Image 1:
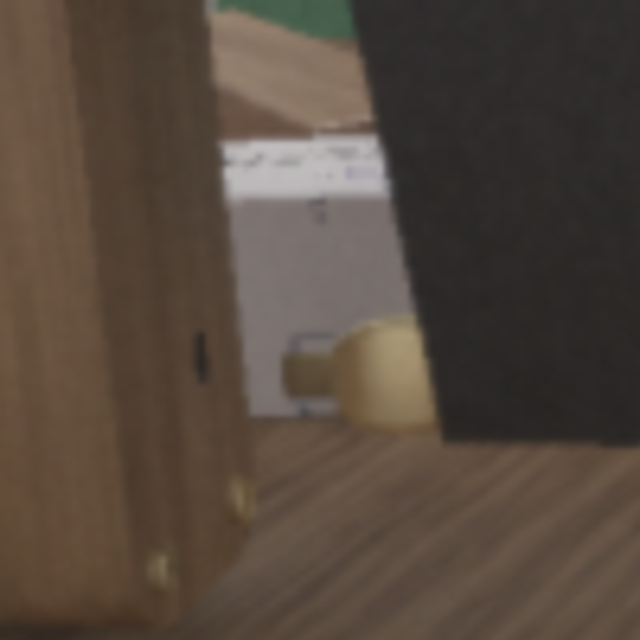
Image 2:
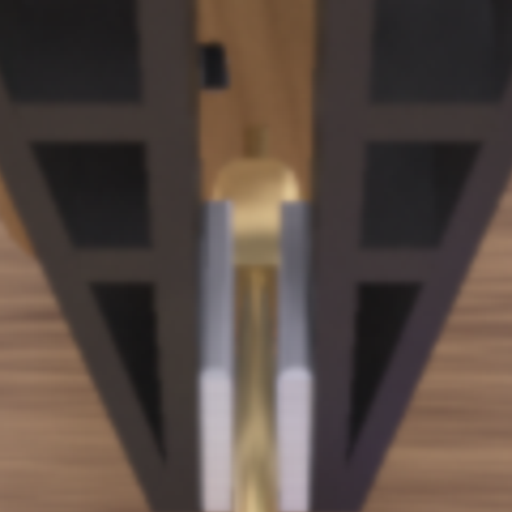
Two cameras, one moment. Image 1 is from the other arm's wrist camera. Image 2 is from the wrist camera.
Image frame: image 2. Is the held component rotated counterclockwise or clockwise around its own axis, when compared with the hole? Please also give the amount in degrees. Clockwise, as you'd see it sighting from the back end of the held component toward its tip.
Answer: clockwise, 7°
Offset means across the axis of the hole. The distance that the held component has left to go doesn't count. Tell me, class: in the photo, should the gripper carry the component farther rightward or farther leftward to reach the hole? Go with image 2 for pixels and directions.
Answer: It should carry it farther leftward.
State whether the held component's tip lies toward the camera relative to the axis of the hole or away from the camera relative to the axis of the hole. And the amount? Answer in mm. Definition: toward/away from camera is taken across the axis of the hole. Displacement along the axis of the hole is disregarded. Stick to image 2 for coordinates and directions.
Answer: away, 1.9 mm
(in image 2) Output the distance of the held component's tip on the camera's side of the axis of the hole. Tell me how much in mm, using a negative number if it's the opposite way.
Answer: -1.9
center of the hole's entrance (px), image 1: (201, 358)
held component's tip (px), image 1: (286, 374)
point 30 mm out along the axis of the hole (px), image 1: (536, 357)
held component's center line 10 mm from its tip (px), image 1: (395, 374)
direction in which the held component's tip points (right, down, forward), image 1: [-0.90, -0.02, 0.43]
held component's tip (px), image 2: (255, 145)
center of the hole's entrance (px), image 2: (212, 67)
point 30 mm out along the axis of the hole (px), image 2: (208, 349)
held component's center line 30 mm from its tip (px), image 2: (255, 437)
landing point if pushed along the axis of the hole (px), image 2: (255, 88)
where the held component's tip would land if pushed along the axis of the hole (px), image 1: (216, 375)
